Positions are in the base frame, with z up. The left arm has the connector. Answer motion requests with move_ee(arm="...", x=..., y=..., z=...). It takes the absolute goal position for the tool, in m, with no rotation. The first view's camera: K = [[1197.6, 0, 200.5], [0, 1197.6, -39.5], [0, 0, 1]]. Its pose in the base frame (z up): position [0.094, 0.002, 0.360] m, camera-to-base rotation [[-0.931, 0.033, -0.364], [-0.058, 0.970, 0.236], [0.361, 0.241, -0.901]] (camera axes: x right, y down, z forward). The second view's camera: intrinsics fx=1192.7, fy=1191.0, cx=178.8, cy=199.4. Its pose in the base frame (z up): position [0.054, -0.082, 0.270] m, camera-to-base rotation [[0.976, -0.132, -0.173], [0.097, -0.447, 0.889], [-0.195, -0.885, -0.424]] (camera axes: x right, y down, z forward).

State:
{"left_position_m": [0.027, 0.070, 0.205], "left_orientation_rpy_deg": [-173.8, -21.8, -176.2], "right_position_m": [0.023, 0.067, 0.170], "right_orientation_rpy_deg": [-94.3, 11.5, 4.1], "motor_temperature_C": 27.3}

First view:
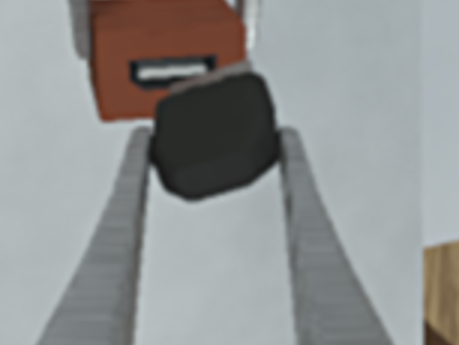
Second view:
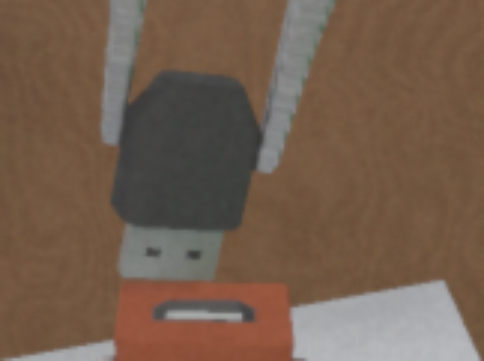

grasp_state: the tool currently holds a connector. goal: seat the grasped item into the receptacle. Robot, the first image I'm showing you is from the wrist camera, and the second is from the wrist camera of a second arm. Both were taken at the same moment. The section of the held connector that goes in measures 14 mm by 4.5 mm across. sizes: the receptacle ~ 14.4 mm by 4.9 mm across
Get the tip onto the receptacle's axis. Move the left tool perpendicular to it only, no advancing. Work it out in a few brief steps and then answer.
Now at [0.027, 0.070, 0.205]
Move by [0.006, 0.000, -0.001]
x: 0.027 + 0.006 = 0.033
y: 0.070 + 0.000 = 0.070
z: 0.205 - 0.001 = 0.204
So: move_ee(arm="left", x=0.033, y=0.070, z=0.204)
